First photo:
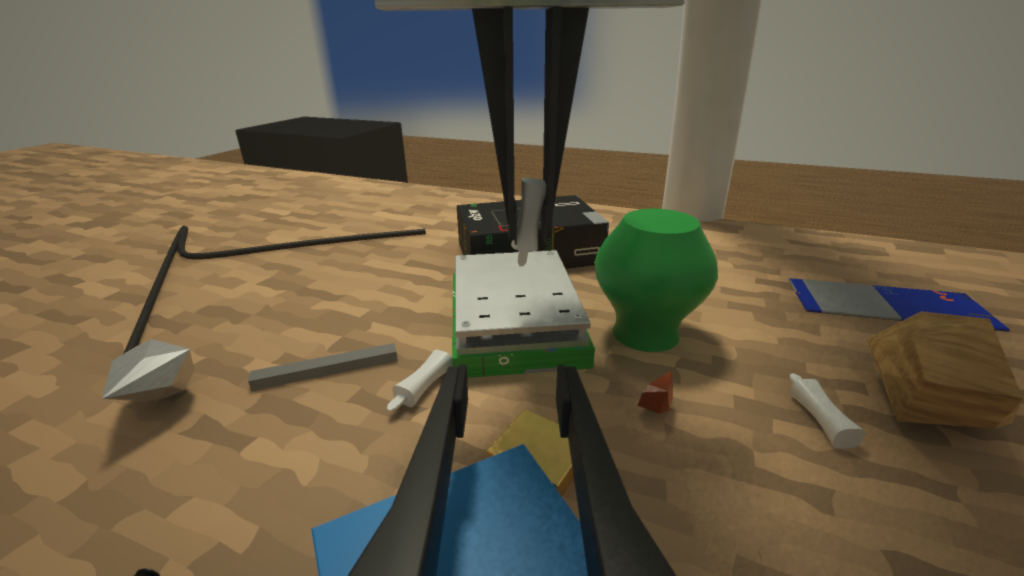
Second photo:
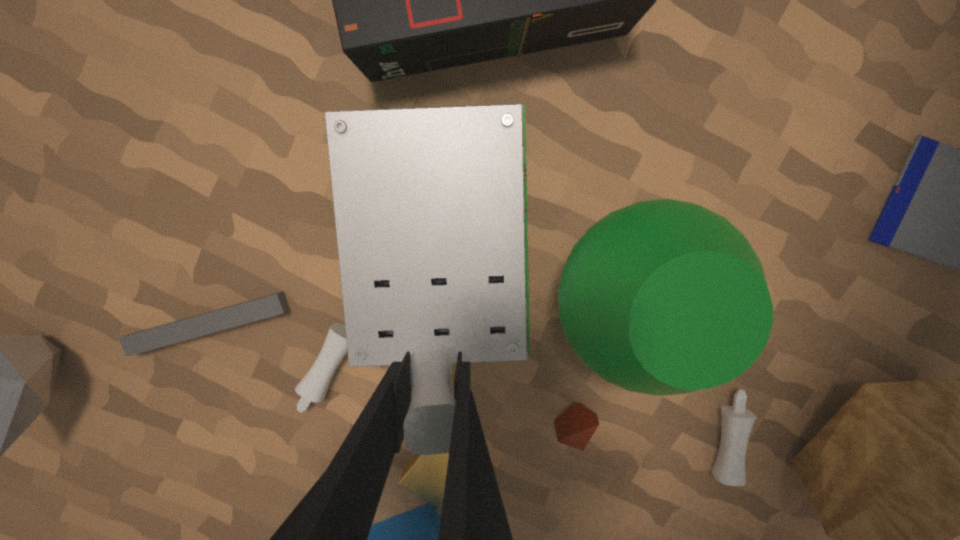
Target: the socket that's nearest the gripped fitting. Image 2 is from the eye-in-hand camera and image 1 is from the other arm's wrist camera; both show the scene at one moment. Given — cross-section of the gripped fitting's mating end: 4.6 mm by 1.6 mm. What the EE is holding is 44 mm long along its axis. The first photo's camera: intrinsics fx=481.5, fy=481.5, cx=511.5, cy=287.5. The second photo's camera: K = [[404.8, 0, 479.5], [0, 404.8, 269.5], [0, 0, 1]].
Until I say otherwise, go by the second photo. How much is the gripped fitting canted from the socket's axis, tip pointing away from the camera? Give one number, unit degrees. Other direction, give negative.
3
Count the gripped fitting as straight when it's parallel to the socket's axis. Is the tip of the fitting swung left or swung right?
It's swung left.
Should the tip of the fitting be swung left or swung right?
It should be swung right.
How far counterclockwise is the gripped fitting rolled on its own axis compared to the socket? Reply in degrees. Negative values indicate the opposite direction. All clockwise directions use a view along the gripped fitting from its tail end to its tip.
-2
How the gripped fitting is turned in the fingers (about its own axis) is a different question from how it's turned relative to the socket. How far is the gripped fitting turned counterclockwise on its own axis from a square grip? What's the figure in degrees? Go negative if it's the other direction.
0
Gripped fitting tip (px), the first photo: [521, 266]
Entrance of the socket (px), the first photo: [524, 313]
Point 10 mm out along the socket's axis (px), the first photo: [524, 297]
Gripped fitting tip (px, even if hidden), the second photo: [428, 354]
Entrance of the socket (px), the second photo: [441, 332]
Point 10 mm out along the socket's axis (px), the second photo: [439, 341]
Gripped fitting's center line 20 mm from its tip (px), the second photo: [430, 381]
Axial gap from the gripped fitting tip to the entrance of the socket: 27.2 mm
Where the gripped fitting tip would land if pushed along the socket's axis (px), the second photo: [437, 328]
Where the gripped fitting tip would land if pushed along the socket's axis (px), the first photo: [521, 312]
